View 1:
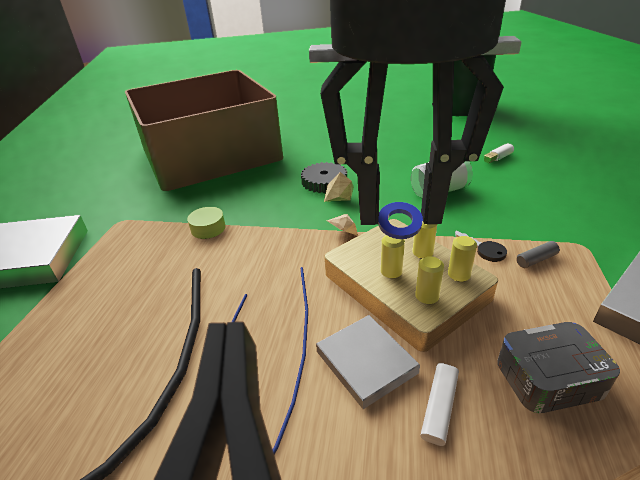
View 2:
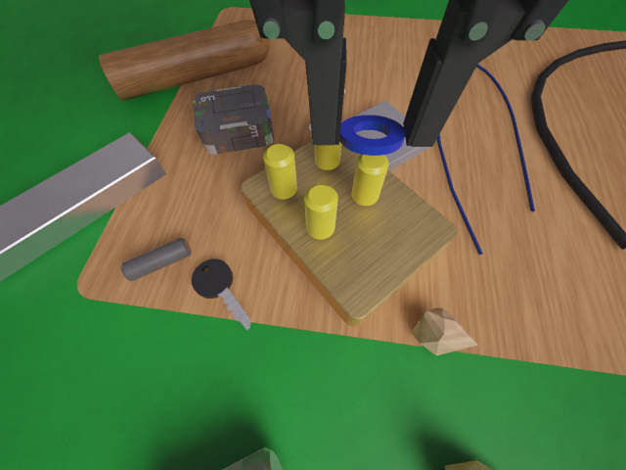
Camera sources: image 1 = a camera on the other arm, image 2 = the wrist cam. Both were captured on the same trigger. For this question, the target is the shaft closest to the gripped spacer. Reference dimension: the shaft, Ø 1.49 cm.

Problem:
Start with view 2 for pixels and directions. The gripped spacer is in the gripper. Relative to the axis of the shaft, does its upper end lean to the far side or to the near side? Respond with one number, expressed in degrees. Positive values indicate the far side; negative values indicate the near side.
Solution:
14.9

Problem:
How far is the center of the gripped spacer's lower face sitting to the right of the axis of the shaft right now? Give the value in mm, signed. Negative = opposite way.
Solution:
-3.3

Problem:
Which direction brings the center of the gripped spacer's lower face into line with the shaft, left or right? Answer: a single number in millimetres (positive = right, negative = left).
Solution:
3.3

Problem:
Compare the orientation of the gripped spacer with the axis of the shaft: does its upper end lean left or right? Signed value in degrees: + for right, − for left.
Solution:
-3.8

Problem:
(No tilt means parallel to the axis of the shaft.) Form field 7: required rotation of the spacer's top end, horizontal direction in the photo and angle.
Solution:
Right, 3.8°
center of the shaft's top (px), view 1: (393, 238)
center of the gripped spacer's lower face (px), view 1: (399, 222)
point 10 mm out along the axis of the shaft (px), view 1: (394, 225)
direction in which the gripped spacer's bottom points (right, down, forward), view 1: [0.06, 0.61, 0.79]
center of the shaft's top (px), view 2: (373, 159)
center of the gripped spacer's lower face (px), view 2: (370, 138)
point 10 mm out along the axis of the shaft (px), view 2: (377, 143)
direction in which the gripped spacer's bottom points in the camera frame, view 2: [0.01, 0.69, 0.73]
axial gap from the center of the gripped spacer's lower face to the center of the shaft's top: 12.6 mm
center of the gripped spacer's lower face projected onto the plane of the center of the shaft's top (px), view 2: (366, 159)
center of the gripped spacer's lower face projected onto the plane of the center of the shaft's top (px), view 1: (398, 238)
